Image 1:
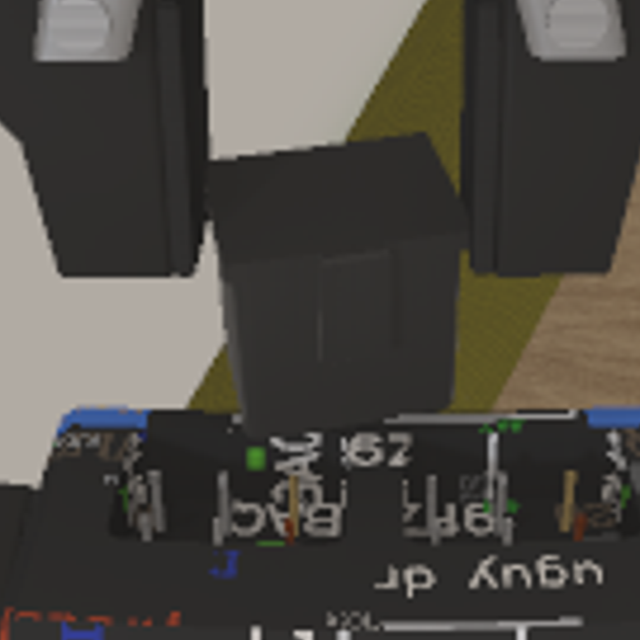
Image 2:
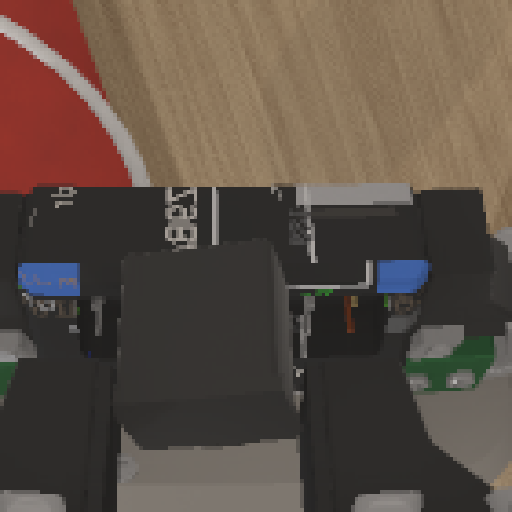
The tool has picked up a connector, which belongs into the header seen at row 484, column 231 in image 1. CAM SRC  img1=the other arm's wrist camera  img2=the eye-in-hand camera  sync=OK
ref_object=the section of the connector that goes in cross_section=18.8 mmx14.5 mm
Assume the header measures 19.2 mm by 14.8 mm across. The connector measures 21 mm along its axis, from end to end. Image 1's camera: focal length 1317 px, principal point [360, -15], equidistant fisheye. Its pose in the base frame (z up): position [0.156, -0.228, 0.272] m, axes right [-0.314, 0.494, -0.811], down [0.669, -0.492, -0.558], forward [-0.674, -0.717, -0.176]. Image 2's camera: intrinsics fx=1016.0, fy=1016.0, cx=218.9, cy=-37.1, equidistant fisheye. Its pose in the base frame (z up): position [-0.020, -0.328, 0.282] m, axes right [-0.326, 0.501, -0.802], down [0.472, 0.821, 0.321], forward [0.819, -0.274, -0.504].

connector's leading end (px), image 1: [336, 373]
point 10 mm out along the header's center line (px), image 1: [225, 390]
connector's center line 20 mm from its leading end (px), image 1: [331, 199]
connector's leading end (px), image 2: [207, 275]
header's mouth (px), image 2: [146, 330]
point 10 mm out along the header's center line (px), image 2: [144, 390]
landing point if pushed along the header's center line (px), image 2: [207, 265]
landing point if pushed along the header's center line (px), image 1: [336, 387]
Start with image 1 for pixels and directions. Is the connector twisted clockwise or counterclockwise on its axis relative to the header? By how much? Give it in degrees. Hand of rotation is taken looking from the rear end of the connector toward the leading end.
counterclockwise, 13°
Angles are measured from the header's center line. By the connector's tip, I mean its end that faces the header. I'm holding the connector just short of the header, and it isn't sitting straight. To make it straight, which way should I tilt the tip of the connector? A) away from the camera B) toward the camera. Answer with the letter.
B
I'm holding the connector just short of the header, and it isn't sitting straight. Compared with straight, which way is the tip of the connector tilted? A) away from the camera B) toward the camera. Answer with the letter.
A
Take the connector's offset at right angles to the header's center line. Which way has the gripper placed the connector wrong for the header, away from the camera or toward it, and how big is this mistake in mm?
Away from the camera, 14 mm.
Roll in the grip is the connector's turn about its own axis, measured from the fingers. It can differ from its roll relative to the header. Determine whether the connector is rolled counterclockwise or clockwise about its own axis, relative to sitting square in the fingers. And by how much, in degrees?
counterclockwise, 13°
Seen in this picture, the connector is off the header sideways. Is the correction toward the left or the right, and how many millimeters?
Toward the left, 9 mm
